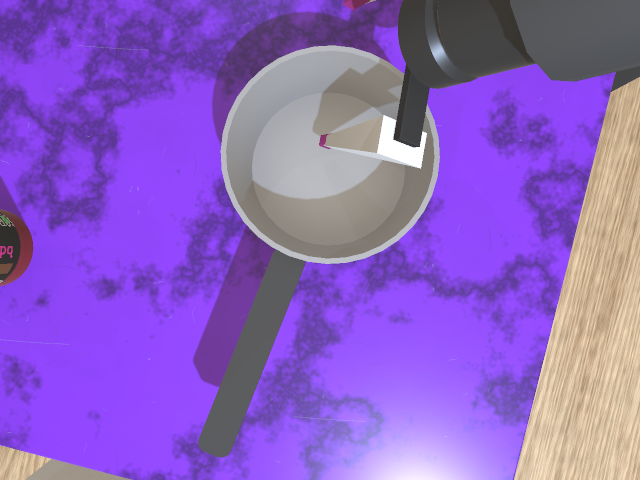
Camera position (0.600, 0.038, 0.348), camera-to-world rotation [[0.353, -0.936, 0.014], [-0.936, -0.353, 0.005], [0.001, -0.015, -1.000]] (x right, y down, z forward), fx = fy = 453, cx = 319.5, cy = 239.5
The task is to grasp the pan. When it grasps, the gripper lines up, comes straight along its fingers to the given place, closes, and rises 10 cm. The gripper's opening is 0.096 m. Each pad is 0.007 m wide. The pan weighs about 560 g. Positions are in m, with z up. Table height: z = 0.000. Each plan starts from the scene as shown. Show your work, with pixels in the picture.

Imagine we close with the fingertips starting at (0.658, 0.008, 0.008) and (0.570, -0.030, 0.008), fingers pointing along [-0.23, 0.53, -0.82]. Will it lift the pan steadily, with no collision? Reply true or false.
Open fingertips: (384, 189) and (389, 317)
Their height above the table: 0.008 m
Way in: a finger hits the pan at (435, 167).
Answer: false

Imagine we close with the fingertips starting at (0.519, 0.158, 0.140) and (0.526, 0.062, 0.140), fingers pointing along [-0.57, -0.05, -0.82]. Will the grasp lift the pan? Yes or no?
Open fingertips: (13, 321) and (213, 379)
Their height above the table: 0.140 m
Way in: clear.
Between the pads: nothing. They close 0.102 m short of it.
Answer: No
